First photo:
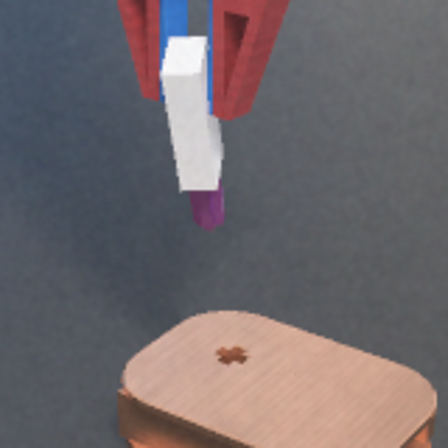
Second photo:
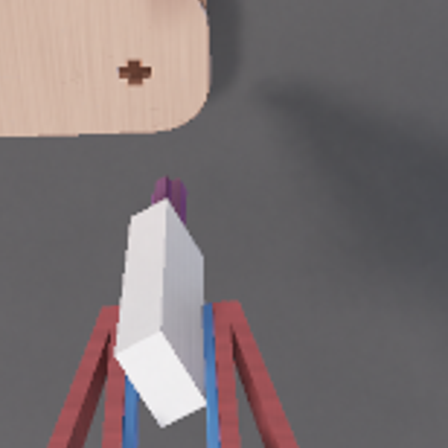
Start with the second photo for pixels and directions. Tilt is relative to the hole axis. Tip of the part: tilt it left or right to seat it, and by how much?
Left by 2°

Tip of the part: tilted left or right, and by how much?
Right by 2°

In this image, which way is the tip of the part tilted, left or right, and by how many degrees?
Right, 2 degrees

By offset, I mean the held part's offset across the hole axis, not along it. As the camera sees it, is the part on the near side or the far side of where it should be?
the far side

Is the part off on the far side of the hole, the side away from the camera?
Yes

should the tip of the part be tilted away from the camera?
no

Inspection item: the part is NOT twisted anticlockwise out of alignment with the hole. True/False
False

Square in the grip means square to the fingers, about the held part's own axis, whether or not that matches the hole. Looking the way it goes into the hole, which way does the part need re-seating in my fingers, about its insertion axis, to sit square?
Clockwise

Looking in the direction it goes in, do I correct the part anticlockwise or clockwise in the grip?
clockwise

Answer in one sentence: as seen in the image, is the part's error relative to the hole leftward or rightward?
Its error is rightward.

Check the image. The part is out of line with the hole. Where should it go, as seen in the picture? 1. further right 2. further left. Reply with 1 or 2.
2
